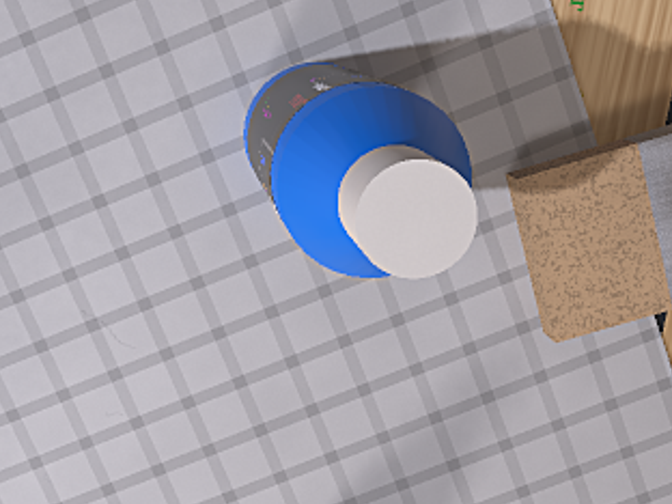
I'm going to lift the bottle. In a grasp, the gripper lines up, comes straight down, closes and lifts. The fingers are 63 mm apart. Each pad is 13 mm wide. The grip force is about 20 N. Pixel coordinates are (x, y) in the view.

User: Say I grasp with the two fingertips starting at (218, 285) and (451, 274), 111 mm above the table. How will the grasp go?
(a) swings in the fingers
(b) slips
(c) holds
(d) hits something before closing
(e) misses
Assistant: b
